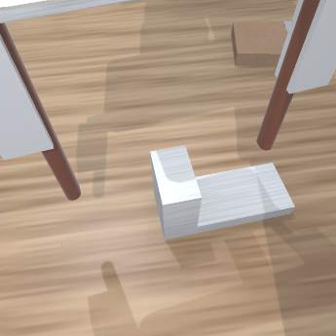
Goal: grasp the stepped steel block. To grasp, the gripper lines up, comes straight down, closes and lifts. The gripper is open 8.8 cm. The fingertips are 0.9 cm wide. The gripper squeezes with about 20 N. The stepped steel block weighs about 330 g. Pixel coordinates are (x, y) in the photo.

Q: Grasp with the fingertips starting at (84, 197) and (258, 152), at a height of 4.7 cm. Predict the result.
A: The fingers miss it, and close on air.
